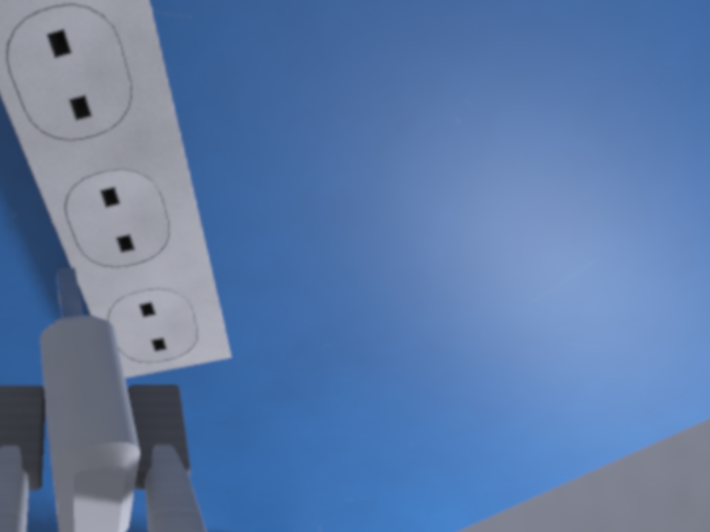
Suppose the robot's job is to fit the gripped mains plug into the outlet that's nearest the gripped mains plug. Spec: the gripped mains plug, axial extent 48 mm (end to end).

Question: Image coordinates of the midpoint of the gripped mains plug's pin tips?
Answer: (66, 307)
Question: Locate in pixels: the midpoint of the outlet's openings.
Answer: (70, 76)
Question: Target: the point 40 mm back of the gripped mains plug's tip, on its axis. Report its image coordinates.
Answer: (91, 473)
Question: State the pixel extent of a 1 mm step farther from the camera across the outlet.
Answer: 3.0
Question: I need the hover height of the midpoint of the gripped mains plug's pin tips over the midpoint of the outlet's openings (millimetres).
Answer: 88.9 mm
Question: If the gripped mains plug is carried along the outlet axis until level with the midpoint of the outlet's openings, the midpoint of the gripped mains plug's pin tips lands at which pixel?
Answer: (72, 117)
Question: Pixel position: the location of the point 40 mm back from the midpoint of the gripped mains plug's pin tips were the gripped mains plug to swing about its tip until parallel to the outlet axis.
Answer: (61, 459)
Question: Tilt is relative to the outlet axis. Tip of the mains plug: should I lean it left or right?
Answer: Right.
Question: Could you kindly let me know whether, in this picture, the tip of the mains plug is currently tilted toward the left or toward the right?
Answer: The tip is tilted toward the left.
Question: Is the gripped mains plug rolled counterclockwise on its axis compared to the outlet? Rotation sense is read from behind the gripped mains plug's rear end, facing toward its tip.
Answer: no
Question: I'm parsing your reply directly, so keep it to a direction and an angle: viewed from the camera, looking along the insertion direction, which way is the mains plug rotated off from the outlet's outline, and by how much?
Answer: clockwise 16°
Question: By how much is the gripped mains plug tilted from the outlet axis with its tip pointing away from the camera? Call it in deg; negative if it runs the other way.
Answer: -8
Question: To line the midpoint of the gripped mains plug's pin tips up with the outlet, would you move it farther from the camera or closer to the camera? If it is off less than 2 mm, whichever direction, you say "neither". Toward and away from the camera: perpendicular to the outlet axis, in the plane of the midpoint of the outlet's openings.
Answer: closer
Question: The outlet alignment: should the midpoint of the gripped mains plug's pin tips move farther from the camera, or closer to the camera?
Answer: closer
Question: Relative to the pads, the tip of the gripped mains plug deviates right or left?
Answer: left
